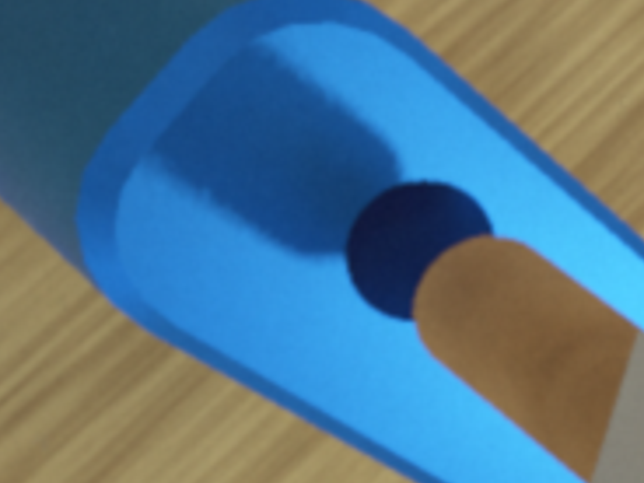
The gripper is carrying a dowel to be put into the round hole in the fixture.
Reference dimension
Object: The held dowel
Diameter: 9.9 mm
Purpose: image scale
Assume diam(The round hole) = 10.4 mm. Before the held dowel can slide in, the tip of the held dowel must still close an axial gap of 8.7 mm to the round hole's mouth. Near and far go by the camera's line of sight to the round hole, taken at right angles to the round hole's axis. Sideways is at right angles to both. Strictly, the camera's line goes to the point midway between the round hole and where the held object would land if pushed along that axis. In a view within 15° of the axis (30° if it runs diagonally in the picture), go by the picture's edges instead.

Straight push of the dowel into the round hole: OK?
Yes. It's lined up and straight, so push it straight in.
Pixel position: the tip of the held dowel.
[489, 306]
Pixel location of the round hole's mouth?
[423, 252]
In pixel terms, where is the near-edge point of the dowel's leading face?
[433, 263]
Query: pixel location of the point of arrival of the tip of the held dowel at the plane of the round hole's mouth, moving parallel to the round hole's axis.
[420, 253]
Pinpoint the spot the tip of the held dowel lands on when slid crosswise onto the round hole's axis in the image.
[491, 305]
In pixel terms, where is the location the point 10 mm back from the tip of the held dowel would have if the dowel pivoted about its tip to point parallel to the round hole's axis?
[573, 372]
